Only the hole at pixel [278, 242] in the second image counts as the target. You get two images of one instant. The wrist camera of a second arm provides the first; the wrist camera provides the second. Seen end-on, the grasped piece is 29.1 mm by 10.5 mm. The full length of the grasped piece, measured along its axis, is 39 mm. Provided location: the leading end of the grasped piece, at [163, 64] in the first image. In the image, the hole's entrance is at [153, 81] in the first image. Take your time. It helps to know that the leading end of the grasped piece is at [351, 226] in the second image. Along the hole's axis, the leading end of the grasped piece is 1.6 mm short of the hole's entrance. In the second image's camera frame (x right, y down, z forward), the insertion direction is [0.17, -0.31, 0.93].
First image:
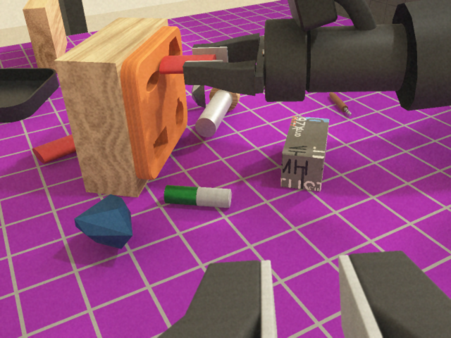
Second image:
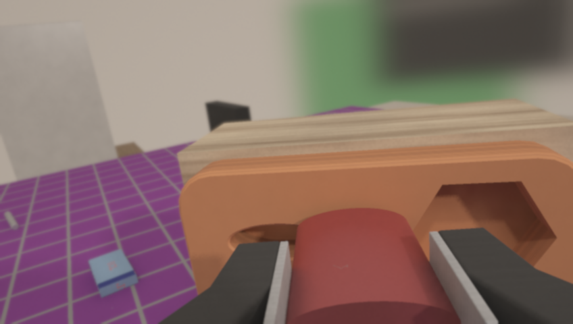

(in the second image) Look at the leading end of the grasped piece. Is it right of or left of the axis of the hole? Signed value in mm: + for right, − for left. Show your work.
Leading end at [351, 226], hole at [278, 242]
Gap along the axis ≈ 1.6 mm
Pushed straight in, it lands at [351, 223]
Its miss has a component of 67.2 px right
Scale that way ≈ 3.63 px/mm
Offset = 67.2 / 3.63 = 18.5 mm
So: 18.5
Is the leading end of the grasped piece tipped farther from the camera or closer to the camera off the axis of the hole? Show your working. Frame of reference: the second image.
Leading end at [351, 226]
30 mm back along its center line: [364, 294]
If it were straight, that would be at [348, 299]
The difference has a component of 7.9 px closer to the camera
At about 4.39 px/mm, that's 7.9 / 4.39 = 1.8 mm
Its tail end leans asin(1.8 / 30) = 3° that way, so its leading end points farther from the camera
So: Farther
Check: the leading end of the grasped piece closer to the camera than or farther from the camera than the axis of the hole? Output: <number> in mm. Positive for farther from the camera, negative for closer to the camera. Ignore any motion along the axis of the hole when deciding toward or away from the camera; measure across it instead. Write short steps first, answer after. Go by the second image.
The second image: leading end at [351, 226], hole at [278, 242]
The first image: leading end at [163, 64], hole at [153, 81]
Let g be the gap along the axis, d the offset away from the second image's camera, and s the offset to the right in the second image
s ≈ 18.5 mm
In the second image it looks -11.0 mm out along the axis: 0.53 g + 0.84 d - 0.13 s = -11.0
In the first image it looks 7.5 mm out along the axis: 0.94 g + 0.04 d + 0.35 s = 7.5
Solving: g = 1.6 mm, d = -11.2 mm
So: -11.2
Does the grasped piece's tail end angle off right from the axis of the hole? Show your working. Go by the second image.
Leading end at [351, 226]
30 mm back along its center line: [364, 294]
If it were straight, that would be at [348, 299]
The difference has a component of 13.8 px right
At about 5.36 px/mm, that's 13.8 / 5.36 = 2.6 mm
Its tail end leans asin(2.6 / 30) = 5° that way, so its leading end points left
So: Yes
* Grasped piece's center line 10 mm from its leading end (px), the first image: [176, 64]
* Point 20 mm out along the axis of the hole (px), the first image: [179, 82]
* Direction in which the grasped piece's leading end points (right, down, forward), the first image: [-0.99, 0.00, 0.13]
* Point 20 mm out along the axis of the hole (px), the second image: [261, 285]
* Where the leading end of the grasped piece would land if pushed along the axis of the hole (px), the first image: [161, 64]
